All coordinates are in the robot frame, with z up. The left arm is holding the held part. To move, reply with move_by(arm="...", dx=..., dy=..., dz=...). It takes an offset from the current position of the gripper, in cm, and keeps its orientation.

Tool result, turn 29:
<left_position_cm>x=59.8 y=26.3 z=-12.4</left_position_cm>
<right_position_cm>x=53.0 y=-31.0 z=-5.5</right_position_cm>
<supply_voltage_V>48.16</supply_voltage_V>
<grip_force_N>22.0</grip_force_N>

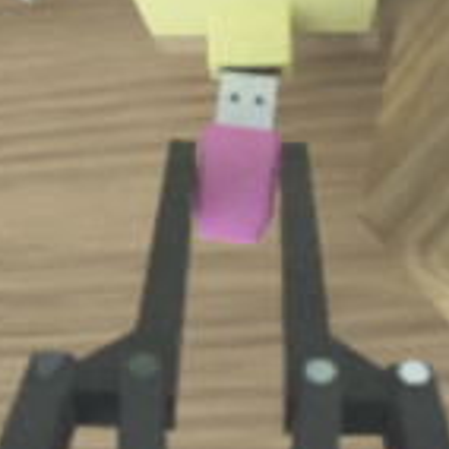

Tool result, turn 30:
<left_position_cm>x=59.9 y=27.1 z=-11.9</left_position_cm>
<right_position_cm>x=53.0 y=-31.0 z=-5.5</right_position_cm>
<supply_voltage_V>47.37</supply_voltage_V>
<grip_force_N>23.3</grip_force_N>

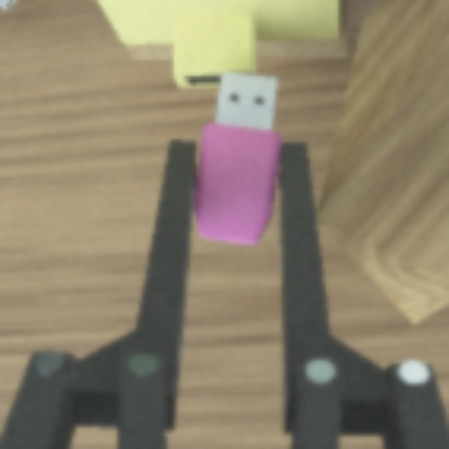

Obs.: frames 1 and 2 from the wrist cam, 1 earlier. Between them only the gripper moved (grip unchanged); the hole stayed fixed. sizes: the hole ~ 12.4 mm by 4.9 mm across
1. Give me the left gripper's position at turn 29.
x=59.8 y=26.3 z=-12.4

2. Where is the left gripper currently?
x=59.9 y=27.1 z=-11.9
